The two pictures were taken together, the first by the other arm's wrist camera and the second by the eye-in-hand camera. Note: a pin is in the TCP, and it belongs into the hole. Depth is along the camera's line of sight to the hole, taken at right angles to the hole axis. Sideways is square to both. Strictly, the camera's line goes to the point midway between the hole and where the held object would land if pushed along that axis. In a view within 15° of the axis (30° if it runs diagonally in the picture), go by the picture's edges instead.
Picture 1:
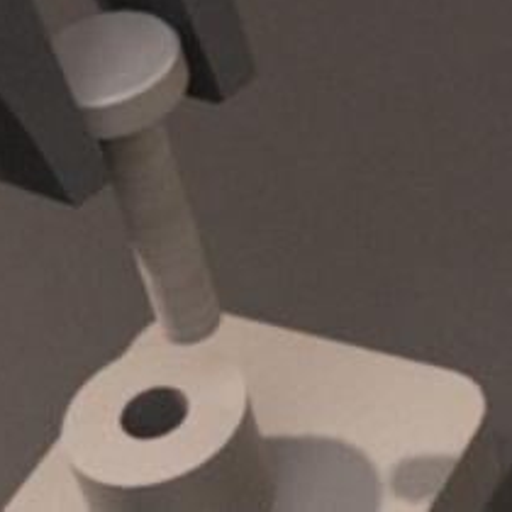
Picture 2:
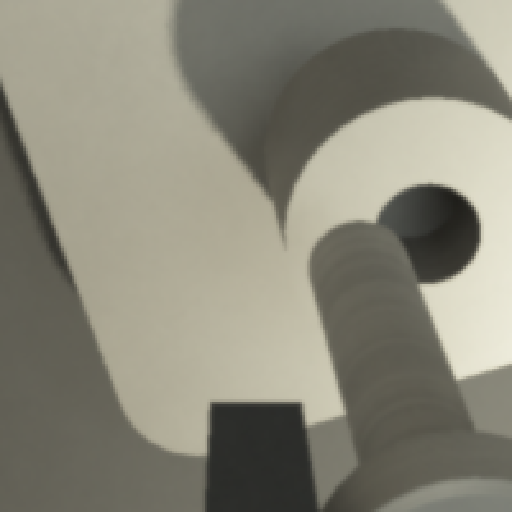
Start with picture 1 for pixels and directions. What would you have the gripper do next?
Move the pin 7 mm left and 1 mm closer to the camera. Then guide it straight in.
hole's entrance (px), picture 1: [154, 412]
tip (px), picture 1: [191, 322]
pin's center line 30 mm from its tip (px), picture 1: [127, 123]
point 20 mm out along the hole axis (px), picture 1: [111, 288]
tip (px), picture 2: [358, 267]
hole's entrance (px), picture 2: [427, 234]
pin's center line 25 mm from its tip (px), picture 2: [422, 464]
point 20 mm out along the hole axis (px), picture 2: [483, 366]
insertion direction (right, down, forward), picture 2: [0.01, -0.20, 0.98]
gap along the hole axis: 10 mm
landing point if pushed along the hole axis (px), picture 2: [338, 206]
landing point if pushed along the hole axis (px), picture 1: [211, 385]
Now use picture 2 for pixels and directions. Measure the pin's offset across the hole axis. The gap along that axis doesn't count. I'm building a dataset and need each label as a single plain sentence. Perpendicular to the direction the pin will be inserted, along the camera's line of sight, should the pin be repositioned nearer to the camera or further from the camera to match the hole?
It should be repositioned further from the camera.
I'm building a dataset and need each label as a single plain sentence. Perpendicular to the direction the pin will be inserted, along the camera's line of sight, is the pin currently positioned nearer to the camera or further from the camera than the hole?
It is positioned nearer to the camera.
